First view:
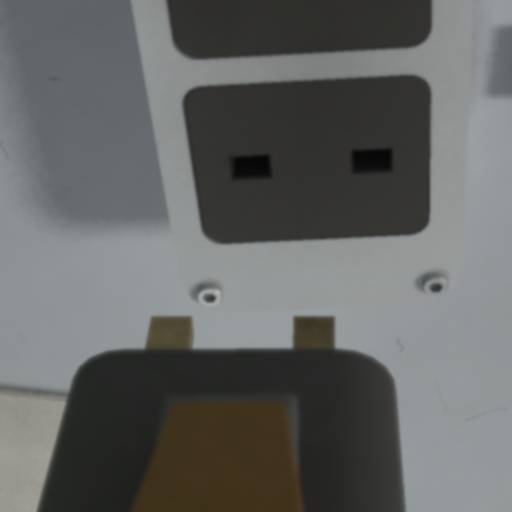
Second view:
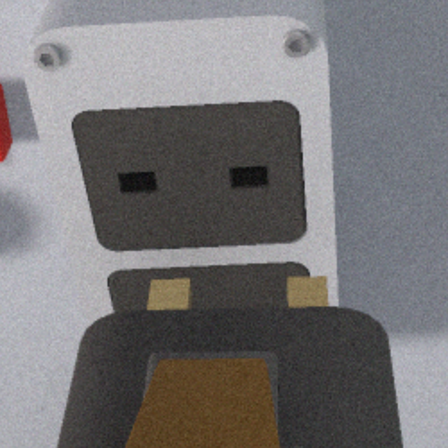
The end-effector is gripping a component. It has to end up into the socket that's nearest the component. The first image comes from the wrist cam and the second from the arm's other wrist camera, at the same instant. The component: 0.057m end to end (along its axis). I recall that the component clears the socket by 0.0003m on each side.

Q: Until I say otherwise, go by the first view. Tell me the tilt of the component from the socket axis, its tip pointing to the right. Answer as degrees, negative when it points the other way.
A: 1
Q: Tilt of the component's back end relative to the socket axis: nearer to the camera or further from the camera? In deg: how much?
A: 0°
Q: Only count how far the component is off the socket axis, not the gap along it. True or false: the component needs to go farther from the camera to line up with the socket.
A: False
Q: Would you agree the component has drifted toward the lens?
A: No
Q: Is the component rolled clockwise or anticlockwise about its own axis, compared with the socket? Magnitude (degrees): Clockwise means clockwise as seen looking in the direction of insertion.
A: 3° clockwise
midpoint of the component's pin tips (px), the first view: (243, 323)
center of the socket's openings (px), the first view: (310, 164)
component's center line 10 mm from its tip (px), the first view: (239, 369)
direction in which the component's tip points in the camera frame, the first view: [0.01, -0.59, 0.81]
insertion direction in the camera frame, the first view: [0.00, -0.59, 0.81]
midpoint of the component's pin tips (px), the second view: (239, 284)
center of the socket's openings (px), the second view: (193, 180)
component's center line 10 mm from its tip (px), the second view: (237, 329)
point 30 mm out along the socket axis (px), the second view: (180, 284)
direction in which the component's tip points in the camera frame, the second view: [-0.01, -0.58, 0.81]
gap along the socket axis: 36 mm
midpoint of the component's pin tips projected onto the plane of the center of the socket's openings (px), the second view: (246, 157)
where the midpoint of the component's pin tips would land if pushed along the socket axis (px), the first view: (253, 189)
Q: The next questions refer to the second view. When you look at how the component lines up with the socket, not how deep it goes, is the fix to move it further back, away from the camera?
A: Yes
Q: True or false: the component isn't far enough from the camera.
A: True
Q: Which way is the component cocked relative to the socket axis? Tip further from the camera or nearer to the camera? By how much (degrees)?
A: 0°
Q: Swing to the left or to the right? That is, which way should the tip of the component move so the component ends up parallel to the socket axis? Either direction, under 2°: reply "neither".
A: neither
